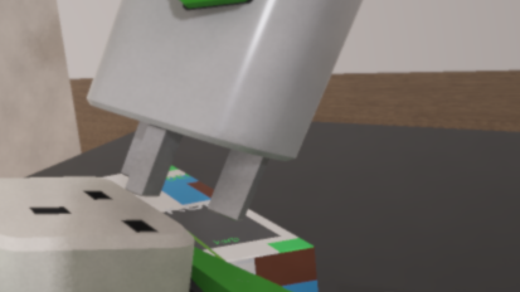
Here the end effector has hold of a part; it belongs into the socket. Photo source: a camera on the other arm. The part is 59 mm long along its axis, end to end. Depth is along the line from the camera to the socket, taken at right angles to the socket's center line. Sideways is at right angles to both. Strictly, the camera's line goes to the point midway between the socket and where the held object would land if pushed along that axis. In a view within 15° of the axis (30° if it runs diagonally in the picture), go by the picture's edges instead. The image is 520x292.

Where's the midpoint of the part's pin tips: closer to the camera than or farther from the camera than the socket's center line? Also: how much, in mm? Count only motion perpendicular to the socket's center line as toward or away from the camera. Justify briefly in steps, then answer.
Leading end at x=157, y=195, socket at x=79, y=209
Gap along the axis ≈ 6.7 mm
Pushed straight in, it lands at x=155, y=222
Its miss has a component of 2.3 px closer to the camera
Scale that way ≈ 1.38 px/mm
Offset = 2.3 / 1.38 = 1.7 mm
Answer: 1.7 mm closer

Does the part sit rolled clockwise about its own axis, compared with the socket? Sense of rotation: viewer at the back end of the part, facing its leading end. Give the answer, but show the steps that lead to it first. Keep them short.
Across its leading end, its midline runs from x=104, y=172 to x=221, y=222
Matched to the socket, that would run from x=127, y=177 to x=195, y=217
So it's rolled about 32° counterclockwise
Answer: no

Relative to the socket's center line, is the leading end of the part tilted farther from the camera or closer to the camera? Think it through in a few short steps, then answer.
If it were straight, the part would be seen about 73° from end-on
It's seen about 81° from end-on
Its back end leans 81 - 73 = 8° farther from the camera, so its leading end points closer to the camera
Answer: closer

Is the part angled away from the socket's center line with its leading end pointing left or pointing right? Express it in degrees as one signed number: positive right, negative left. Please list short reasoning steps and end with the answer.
Leading end at x=157, y=195
30 mm back along its center line: x=205, y=70
If it were straight, that would be at x=170, y=65
The difference has a component of 37.4 px right
At about 5.18 px/mm, that's 37.4 / 5.18 = 7.2 mm
Its back end leans asin(7.2 / 30) = 14° that way, so its leading end points left
Answer: -14
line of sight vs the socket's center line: 71 degrees
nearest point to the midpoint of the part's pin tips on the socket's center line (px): x=81, y=184
